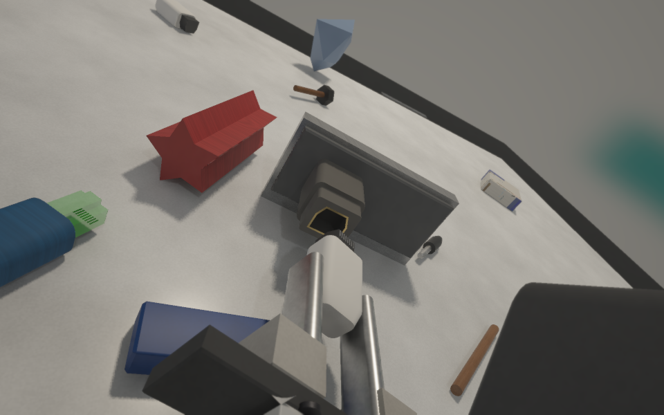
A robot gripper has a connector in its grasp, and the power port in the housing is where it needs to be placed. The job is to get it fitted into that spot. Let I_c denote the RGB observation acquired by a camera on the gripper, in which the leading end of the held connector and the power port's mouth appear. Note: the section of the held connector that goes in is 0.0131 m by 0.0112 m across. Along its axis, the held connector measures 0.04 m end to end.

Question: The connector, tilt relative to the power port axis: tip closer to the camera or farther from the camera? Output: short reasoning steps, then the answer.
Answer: If it were straight, the connector would be seen about 37° from end-on
It's seen about 39° from end-on
Its back end leans 39 - 37 = 2° farther from the camera, so its tip points closer to the camera
Answer: closer
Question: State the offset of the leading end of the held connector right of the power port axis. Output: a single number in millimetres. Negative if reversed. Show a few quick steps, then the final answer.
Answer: Tip at (336, 242), power port at (329, 223)
Gap along the axis ≈ 12.2 mm
Pushed straight in, it lands at (337, 225)
Its miss has a component of 7.4 px right
Scale that way ≈ 2.32 px/mm
Offset = 7.4 / 2.32 = 3.2 mm
Answer: 3.2
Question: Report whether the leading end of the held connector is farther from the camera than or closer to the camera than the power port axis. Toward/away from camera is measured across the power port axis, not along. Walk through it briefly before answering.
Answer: Tip at (336, 242), power port at (329, 223)
Gap along the axis ≈ 12.2 mm
Pushed straight in, it lands at (337, 225)
Its miss has a component of 2.2 px farther from the camera
Scale that way ≈ 1.92 px/mm
Offset = 2.2 / 1.92 = 1.1 mm
Answer: farther
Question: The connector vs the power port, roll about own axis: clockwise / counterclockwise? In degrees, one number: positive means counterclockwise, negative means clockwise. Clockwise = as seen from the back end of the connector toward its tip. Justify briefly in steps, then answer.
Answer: Across its tip, its midline runs from (325, 232) to (347, 252)
Matched to the power port, that would run from (322, 235) to (350, 249)
So it's rolled about 18° clockwise
Answer: -18
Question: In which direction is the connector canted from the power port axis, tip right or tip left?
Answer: right
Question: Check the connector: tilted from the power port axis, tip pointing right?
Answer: yes
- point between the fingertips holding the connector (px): (332, 286)
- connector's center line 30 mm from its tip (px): (330, 298)
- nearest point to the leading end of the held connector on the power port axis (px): (328, 240)
